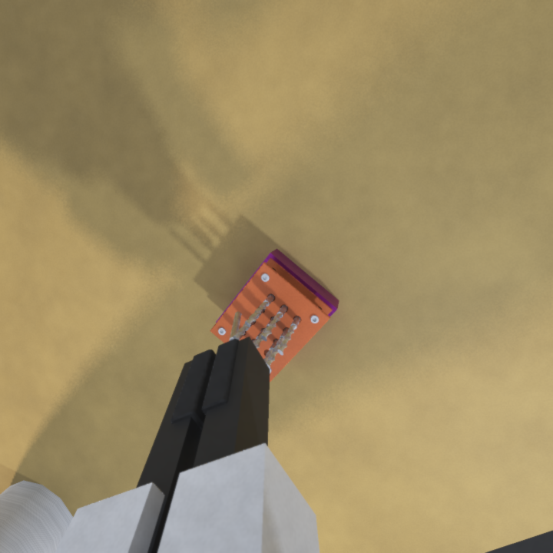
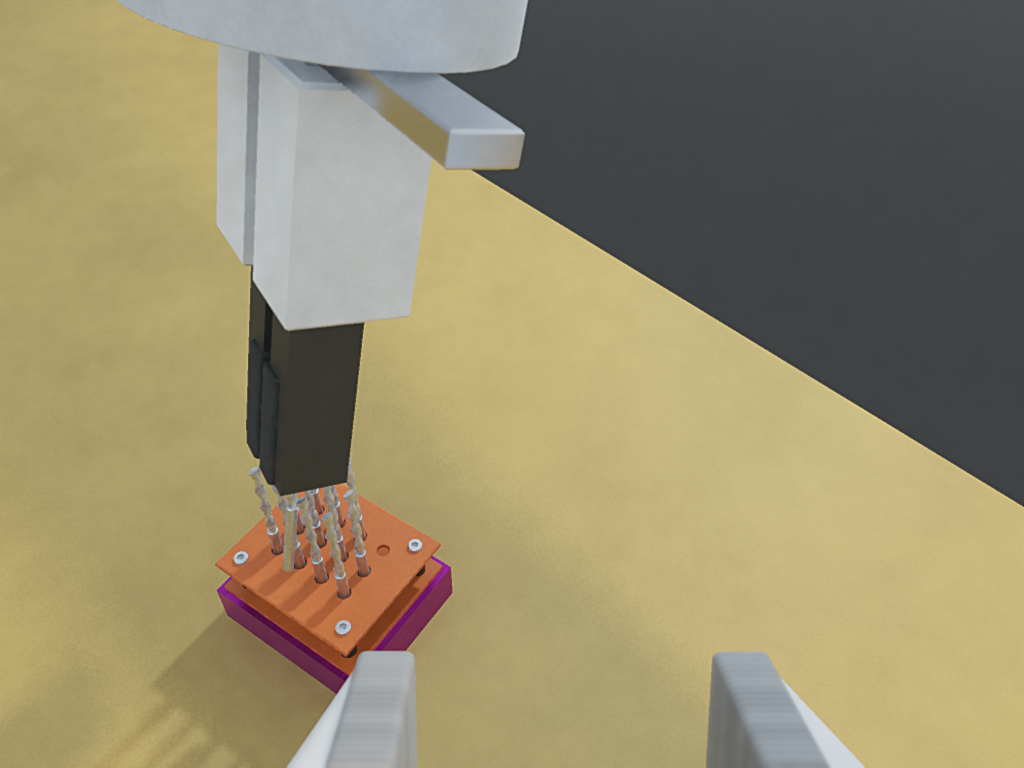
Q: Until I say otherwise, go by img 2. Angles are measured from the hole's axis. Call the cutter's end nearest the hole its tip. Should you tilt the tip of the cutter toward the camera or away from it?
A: away
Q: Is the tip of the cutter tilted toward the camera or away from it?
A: toward
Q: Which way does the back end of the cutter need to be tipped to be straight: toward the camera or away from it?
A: The back end needs to be tipped toward the camera.
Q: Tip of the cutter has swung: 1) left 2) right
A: 1
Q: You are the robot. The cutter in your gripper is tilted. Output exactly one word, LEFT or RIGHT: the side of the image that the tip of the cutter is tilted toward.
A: LEFT
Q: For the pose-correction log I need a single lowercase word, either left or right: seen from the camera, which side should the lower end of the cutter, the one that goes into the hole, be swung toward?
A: right
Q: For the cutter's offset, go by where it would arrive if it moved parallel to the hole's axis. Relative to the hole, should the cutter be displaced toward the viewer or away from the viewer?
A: Away from the viewer
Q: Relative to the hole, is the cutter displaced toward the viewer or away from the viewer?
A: Toward the viewer
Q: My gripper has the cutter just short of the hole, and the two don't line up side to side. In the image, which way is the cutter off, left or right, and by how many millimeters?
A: Left, 27.4 mm
